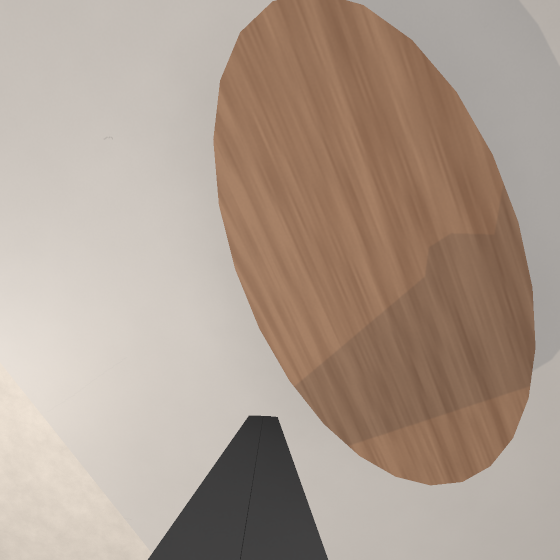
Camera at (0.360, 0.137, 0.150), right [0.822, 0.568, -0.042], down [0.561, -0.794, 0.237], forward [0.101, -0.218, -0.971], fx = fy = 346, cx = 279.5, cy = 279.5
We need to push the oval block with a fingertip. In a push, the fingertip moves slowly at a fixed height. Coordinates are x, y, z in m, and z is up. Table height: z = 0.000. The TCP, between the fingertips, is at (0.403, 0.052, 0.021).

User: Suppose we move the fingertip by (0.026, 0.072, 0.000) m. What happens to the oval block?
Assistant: It slides, and turns counterclockwise by about 30° (seen from above).

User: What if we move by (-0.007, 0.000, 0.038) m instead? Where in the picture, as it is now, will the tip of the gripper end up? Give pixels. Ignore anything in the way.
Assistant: (235, 486)

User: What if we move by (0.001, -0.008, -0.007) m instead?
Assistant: (257, 427)
